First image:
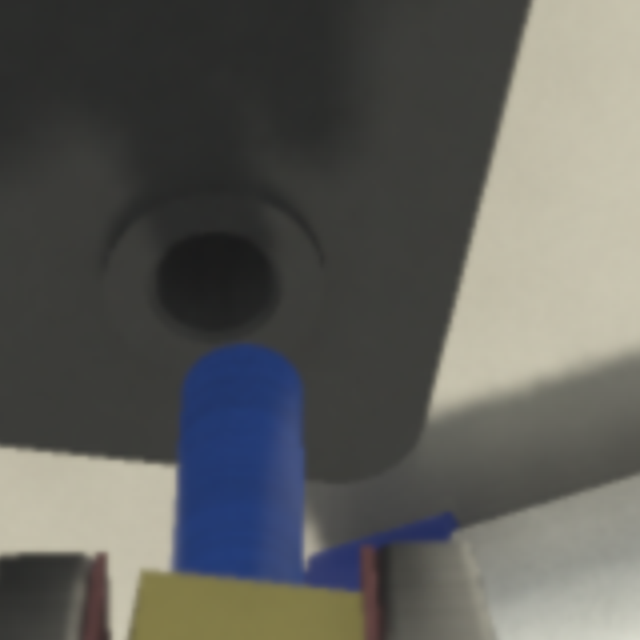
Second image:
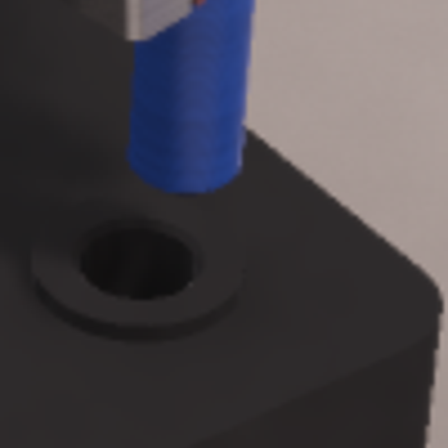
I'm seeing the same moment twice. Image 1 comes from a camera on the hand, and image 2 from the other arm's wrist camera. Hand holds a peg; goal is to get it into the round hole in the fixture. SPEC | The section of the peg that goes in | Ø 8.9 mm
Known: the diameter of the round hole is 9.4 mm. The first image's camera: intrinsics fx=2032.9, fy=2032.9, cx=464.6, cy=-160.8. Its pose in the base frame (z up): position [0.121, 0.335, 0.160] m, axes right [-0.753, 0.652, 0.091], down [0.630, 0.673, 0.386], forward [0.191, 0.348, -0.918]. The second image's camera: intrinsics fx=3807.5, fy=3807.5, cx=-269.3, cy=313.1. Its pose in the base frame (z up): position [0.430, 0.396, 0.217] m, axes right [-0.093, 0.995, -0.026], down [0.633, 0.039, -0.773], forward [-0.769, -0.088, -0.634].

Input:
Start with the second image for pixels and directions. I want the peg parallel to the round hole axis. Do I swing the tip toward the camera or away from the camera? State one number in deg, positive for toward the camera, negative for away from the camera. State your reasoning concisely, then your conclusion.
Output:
Tip at (184, 163)
10 mm back along its center line: (191, 61)
If it were straight, that would be at (190, 60)
The difference has a component of 1.5 px toward the camera
At about 7.53 px/mm, that's 1.5 / 7.53 = 0.2 mm
Its rear end leans asin(0.2 / 10) = 1° that way, so its tip points away from the camera
=> +1
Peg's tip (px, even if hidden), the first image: (242, 387)
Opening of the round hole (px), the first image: (214, 287)
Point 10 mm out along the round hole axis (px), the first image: (211, 366)
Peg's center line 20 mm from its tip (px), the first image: (236, 585)
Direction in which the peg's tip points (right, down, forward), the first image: [-0.08, -0.40, 0.91]
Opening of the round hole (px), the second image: (138, 258)
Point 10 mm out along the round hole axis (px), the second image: (143, 158)
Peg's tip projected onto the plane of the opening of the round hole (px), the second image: (178, 259)
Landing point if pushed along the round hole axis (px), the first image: (243, 310)
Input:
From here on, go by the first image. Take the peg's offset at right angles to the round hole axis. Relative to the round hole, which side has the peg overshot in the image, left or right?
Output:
Right
